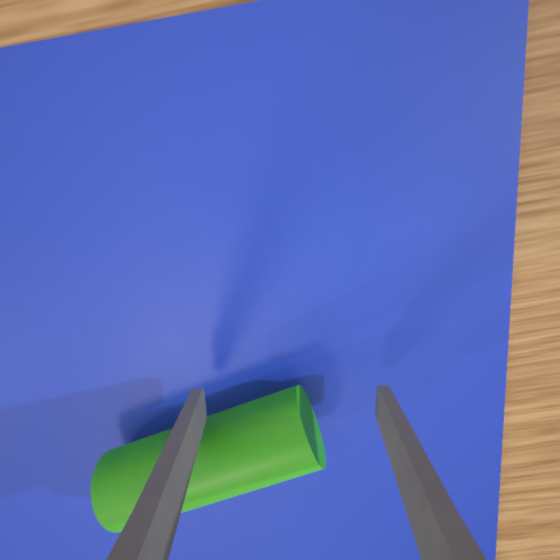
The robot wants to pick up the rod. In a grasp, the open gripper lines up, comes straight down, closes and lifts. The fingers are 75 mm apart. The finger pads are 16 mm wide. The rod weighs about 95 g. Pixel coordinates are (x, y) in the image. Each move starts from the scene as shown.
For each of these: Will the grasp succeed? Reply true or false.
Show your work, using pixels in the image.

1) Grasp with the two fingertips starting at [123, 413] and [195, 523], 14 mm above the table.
Way in: clear.
The fingers overlap it by 23 mm from their tips.
Width at the pads: 36 mm
Once gripped, the pads press on it head-on.
Weight: about 95 g
Center of mass: [210, 457], 29 mm horizontally from the middle of where it's gripped
The pads can hold that.
Answer: true

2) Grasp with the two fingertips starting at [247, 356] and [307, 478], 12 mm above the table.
Way in: clear.
The fingers overlap it by 25 mm from their tips.
Width at the pads: 36 mm
Once gripped, the pads press on it head-on.
Weight: about 95 g
Center of mass: [210, 457], 36 mm horizontally from the middle of where it's gripped
The pads can hold that.
Answer: true
